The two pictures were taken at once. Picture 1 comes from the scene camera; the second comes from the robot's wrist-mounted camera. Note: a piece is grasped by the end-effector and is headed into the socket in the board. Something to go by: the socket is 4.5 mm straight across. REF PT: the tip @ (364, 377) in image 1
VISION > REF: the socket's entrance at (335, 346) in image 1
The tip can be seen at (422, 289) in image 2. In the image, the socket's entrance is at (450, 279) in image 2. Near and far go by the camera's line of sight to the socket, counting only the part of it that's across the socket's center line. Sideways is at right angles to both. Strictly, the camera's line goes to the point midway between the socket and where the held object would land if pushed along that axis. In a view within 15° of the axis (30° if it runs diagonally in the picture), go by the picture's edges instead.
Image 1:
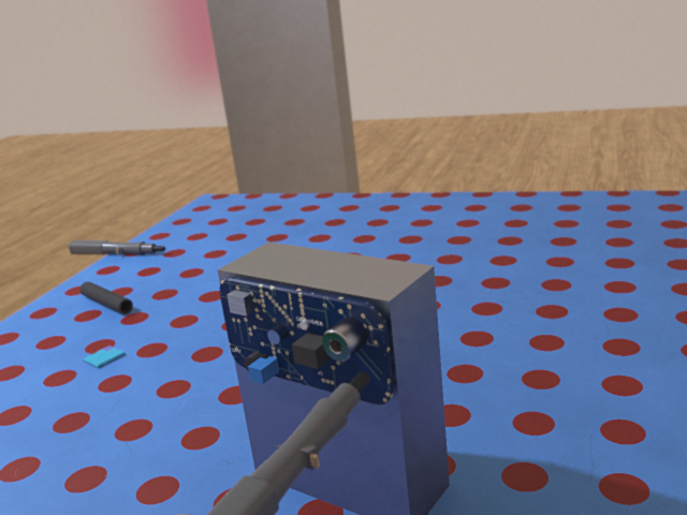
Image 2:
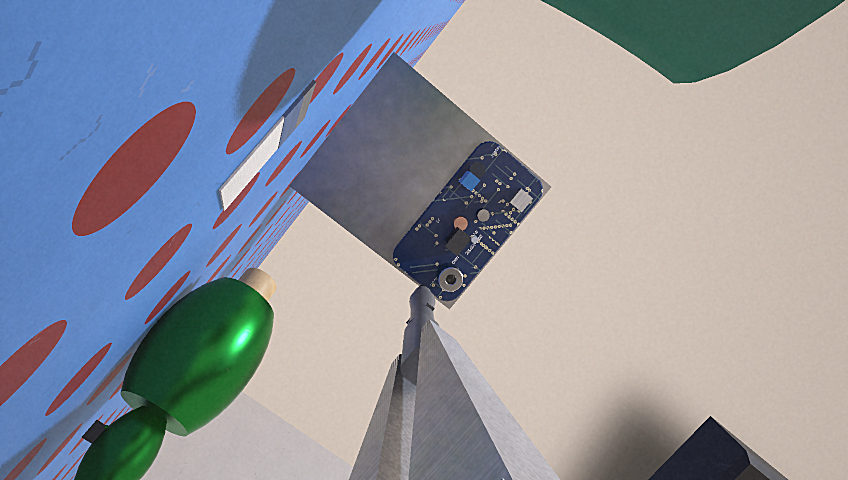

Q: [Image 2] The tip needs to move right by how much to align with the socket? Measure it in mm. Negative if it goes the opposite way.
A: 13

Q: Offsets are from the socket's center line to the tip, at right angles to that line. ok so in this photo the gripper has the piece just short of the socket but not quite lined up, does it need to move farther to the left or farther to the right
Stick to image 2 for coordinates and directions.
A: farther to the right

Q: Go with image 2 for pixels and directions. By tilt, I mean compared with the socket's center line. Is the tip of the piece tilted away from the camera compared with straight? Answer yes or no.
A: yes

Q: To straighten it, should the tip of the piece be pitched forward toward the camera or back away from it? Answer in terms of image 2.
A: The tip should be pitched forward toward the camera.
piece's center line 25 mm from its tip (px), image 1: (320, 426)
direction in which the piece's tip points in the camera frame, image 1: [0.51, -0.43, 0.75]
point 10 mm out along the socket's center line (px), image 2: (454, 285)
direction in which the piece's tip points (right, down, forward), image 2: [0.00, -0.18, 0.98]
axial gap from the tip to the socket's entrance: 1 mm
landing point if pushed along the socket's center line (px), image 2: (422, 288)
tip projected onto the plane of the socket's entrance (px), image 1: (366, 374)

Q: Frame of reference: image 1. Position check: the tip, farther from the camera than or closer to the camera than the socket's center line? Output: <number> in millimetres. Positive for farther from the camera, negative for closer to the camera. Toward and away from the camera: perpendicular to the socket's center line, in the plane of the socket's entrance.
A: -3

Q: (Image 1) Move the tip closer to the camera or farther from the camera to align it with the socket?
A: farther
